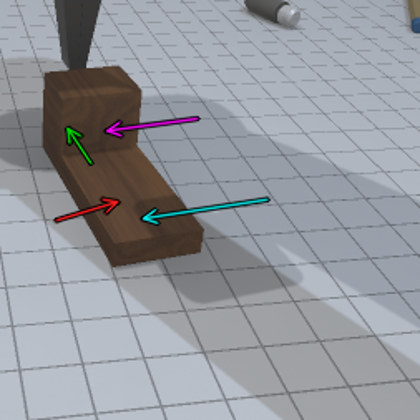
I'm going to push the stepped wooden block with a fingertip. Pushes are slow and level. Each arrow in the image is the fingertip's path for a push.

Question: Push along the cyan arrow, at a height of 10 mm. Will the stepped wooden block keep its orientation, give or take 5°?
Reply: No.
